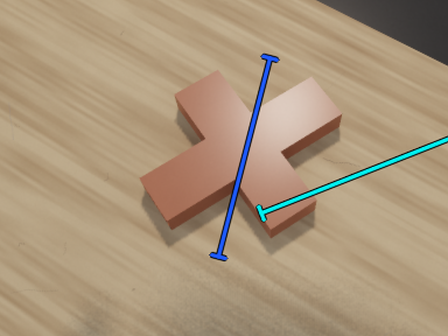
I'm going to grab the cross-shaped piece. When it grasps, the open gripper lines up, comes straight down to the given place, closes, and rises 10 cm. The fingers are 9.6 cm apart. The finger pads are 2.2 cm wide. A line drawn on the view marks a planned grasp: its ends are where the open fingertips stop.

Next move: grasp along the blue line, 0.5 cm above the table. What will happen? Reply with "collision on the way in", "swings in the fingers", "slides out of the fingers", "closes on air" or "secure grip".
secure grip
